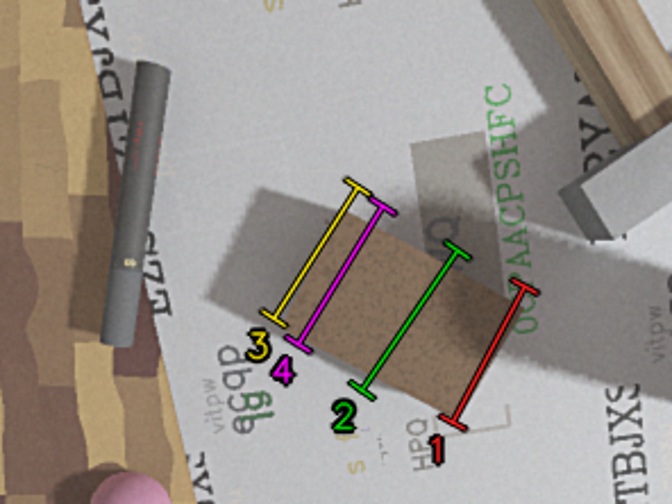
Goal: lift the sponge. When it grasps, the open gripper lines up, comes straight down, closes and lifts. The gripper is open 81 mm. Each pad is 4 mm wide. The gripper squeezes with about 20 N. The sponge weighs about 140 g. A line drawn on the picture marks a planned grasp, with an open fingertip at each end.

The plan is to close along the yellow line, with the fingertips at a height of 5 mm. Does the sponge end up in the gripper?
No.
